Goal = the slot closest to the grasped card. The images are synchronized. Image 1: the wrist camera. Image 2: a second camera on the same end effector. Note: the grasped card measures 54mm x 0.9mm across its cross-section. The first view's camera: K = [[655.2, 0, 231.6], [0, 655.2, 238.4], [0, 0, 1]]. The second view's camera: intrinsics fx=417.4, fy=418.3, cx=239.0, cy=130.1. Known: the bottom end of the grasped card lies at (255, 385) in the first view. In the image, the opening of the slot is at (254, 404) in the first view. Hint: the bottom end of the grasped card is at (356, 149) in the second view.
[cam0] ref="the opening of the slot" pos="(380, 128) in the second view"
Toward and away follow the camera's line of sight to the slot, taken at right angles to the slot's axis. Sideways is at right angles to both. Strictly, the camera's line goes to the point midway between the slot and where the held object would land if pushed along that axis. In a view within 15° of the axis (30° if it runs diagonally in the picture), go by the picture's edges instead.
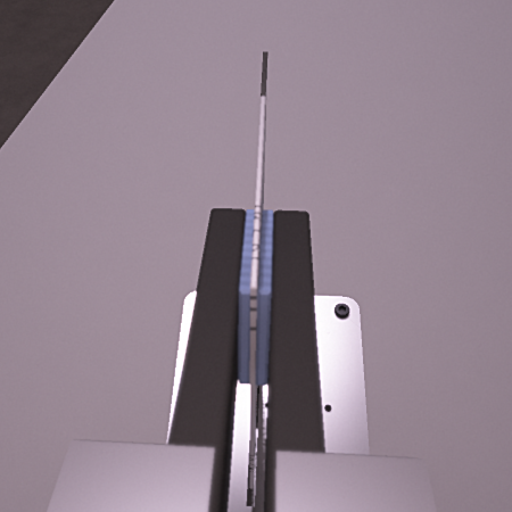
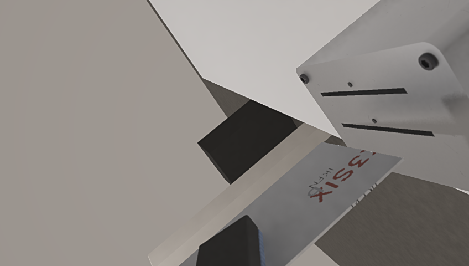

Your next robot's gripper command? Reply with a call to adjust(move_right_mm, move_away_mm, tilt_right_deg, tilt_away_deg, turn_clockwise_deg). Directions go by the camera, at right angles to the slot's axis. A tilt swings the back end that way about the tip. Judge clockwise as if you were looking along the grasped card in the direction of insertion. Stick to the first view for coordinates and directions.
adjust(-0.1, 0.0, 0, 0, 0)
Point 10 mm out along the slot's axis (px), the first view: (255, 388)
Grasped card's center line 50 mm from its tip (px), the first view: (257, 277)
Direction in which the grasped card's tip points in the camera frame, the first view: [0.02, 0.62, 0.78]
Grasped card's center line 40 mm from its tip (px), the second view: (274, 222)
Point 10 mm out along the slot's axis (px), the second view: (360, 145)
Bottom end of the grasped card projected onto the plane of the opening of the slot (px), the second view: (379, 128)
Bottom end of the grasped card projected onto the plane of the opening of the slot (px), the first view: (255, 404)

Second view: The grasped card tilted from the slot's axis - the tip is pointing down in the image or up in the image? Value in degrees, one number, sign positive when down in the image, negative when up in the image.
0
